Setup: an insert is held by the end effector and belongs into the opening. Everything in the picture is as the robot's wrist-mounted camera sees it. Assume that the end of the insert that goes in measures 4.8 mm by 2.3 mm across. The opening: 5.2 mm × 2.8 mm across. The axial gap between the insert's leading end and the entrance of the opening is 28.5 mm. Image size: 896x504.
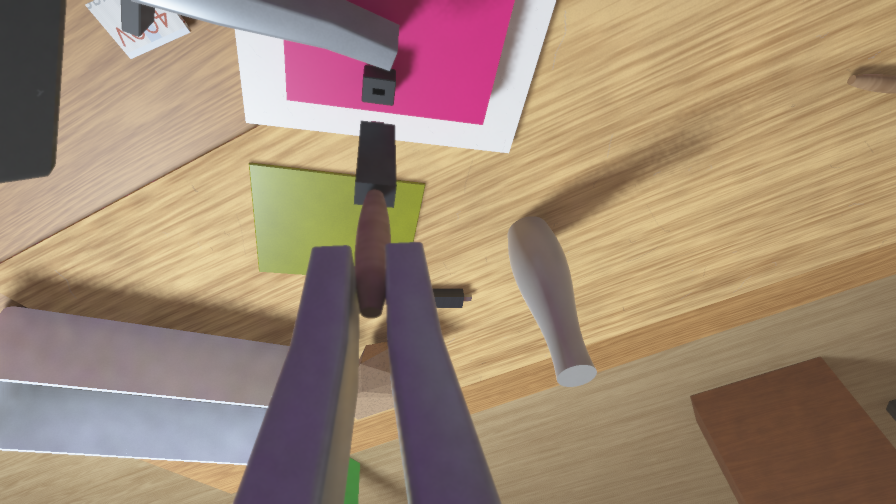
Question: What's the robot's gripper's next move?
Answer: It's lined up and straight, so slide it straight in.
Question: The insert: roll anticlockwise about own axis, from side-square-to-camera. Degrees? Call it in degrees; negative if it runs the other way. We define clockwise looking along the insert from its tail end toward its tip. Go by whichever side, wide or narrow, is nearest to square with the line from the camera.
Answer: -2.8
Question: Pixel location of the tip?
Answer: (377, 124)
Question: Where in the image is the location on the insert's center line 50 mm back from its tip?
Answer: (374, 205)
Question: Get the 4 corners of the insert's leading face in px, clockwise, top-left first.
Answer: (371, 120), (384, 122), (383, 127), (370, 126)
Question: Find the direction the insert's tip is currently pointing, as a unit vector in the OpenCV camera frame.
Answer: [-0.10, -0.68, 0.73]
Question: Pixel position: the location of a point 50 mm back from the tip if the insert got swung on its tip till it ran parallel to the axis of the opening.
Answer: (374, 205)
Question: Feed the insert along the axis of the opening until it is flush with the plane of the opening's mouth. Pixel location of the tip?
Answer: (378, 91)
